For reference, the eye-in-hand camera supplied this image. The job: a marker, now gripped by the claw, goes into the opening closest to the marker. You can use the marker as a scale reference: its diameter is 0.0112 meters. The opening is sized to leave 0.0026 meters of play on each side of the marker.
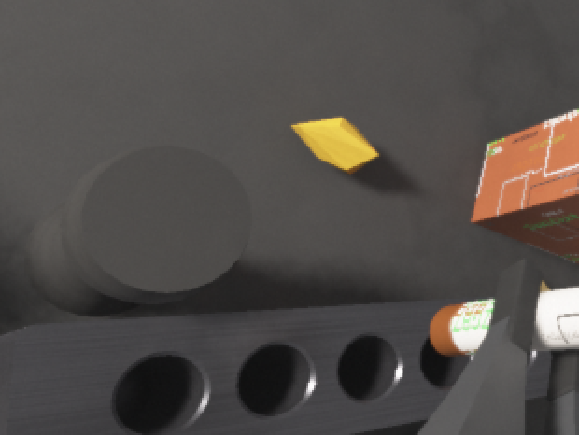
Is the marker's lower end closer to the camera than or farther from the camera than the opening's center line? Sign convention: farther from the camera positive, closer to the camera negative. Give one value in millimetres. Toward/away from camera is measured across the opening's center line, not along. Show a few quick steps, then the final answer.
Leading end at (449, 330), opening at (370, 367)
Gap along the axis ≈ 40.6 mm
Pushed straight in, it lands at (363, 339)
Its miss has a component of 7.6 px closer to the camera
Scale that way ≈ 3.64 px/mm
Offset = 7.6 / 3.64 = 2.1 mm
Answer: -2.1
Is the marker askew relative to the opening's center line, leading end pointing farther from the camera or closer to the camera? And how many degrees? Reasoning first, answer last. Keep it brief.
If it were straight, the marker would be seen about 33° from end-on
It's seen about 33° from end-on
Its rear end leans 33 - 33 = 0°
Answer: 0°
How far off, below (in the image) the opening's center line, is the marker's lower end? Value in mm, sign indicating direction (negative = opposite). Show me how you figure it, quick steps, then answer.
Leading end at (449, 330), opening at (370, 367)
Gap along the axis ≈ 40.6 mm
Pushed straight in, it lands at (363, 339)
Its miss has a component of 28.6 px up in the image
Scale that way ≈ 3.93 px/mm
Offset = 28.6 / 3.93 = 7.3 mm
Answer: -7.3
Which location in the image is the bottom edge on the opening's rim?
(369, 400)
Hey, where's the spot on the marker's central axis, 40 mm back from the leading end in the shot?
(567, 318)
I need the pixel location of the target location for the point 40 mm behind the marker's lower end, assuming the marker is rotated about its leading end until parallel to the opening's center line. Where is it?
(567, 319)
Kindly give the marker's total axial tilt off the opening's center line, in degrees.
0°
